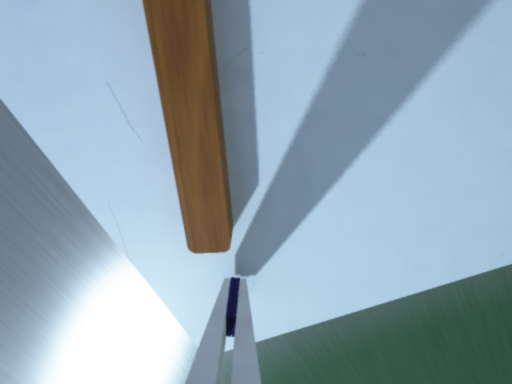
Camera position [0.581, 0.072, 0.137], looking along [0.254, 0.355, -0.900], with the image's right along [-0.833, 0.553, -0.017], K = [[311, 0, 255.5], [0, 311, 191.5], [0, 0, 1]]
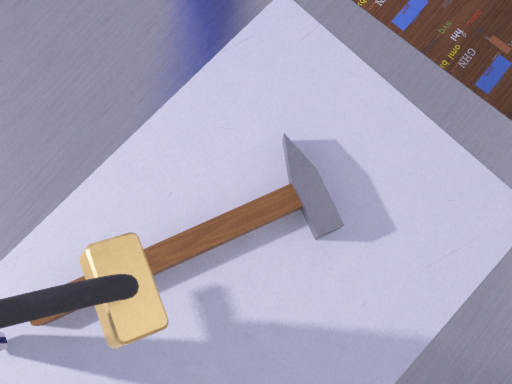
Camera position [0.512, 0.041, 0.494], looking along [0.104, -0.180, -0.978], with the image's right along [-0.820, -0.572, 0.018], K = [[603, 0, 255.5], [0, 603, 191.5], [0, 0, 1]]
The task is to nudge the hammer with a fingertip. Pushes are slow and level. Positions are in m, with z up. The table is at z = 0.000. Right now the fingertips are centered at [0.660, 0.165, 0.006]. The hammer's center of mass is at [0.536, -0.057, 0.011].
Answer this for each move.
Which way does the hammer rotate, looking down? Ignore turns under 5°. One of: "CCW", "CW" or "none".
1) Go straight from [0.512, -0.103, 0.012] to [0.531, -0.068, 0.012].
none
